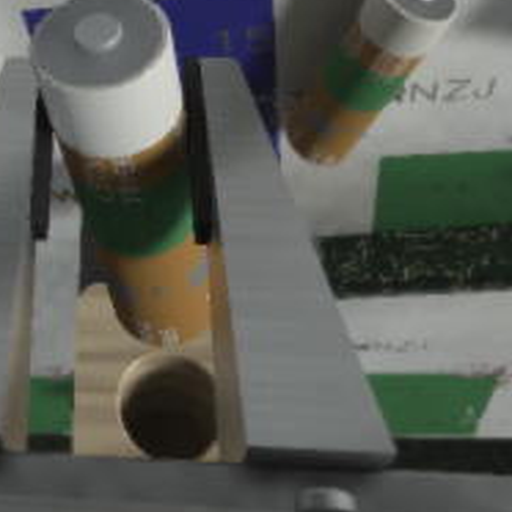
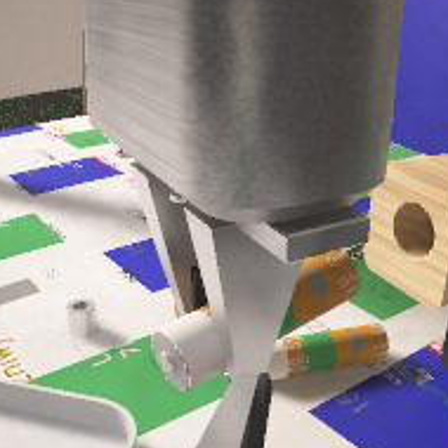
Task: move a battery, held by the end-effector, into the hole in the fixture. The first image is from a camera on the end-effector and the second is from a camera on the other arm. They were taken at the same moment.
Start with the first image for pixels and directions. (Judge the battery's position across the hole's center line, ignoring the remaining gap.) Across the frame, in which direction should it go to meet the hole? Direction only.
right
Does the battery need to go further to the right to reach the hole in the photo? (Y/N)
Y
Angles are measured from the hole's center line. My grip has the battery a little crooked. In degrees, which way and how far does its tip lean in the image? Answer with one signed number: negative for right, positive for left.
-10.0°
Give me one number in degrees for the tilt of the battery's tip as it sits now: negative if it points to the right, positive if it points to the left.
-10.0°
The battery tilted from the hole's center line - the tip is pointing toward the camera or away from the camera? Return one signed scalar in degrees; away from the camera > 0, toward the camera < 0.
-4.8
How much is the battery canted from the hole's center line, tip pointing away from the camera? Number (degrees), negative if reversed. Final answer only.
-4.8
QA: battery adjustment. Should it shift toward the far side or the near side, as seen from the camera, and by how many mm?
Near side, 7.6 mm
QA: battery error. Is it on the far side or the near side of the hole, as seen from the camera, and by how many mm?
Far side, 7.6 mm
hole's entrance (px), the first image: (170, 405)
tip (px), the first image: (164, 296)
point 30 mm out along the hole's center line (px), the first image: (177, 349)
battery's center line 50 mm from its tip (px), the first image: (117, 112)
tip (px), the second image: (339, 272)
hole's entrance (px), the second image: (413, 231)
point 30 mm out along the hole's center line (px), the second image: (345, 246)
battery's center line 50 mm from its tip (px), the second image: (214, 338)
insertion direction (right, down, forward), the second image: [0.80, -0.23, 0.55]
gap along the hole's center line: 0.0328 m
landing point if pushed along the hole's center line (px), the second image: (413, 253)
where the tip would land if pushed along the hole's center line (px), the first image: (159, 362)
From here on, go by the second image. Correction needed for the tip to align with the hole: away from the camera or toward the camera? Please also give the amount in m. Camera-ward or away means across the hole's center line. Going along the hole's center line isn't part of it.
toward, 0.0026 m
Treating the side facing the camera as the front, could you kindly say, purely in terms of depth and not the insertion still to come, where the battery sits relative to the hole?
Behind it
